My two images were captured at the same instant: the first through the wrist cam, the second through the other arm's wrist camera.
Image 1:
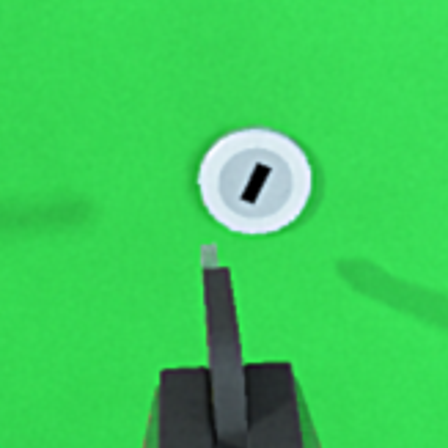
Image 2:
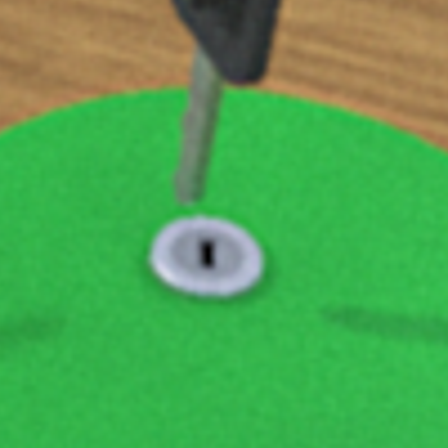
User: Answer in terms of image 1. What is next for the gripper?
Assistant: Roll the held key 27 deg clockwise, as seen from its back end. Shift the held key 8.9 mm to the right and 4.1 mm toward the viewer. Then slide it straight in.
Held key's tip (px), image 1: x=208, y=252
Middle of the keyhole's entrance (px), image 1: x=255, y=183
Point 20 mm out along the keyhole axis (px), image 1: x=262, y=227
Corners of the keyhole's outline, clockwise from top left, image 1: x=257, y=161, x=272, y=168, x=254, y=205, x=239, y=198
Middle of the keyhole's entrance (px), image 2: x=207, y=253
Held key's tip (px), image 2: x=184, y=200
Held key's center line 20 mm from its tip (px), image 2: x=202, y=103
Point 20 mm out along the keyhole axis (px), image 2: x=221, y=165
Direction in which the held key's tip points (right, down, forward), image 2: [-0.04, 0.71, 0.71]
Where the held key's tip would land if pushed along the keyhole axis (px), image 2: x=172, y=281
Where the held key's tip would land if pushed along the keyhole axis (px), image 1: x=206, y=210
